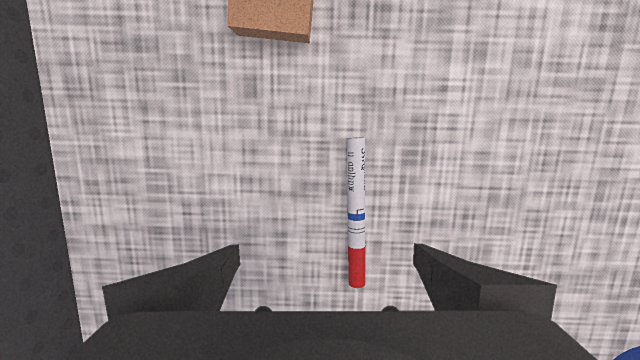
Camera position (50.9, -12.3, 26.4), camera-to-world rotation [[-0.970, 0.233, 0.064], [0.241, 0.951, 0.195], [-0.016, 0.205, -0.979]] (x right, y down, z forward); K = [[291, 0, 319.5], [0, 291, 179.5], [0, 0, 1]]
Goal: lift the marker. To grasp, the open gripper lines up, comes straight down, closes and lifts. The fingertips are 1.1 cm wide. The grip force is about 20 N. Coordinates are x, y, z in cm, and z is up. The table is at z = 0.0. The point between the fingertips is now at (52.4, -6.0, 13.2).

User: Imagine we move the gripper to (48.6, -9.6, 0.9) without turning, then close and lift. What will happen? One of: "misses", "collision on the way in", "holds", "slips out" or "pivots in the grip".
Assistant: holds

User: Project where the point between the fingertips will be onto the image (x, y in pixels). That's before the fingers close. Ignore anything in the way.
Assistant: (357, 143)

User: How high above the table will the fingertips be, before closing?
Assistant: 0.9 cm

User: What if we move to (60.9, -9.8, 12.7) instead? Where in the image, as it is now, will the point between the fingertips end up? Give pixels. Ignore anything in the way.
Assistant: (142, 216)

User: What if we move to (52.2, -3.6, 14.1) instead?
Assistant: (341, 306)
